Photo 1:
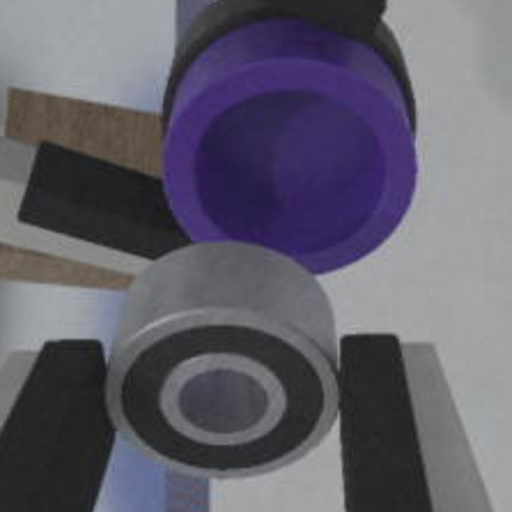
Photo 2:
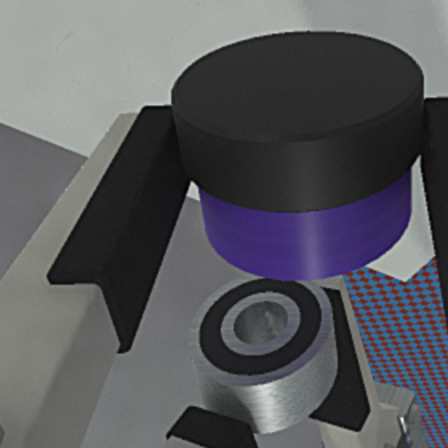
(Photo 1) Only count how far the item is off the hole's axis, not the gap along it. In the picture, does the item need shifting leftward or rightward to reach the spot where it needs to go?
It needs shifting rightward.
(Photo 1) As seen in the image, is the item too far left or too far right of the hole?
Too far left
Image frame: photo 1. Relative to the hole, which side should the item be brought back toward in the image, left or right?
Right
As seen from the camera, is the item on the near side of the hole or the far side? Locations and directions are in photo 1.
far
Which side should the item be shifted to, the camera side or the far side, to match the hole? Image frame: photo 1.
The camera side, 7 mm.
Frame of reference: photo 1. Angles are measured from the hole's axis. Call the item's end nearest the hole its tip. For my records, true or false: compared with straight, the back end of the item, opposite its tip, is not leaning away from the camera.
True
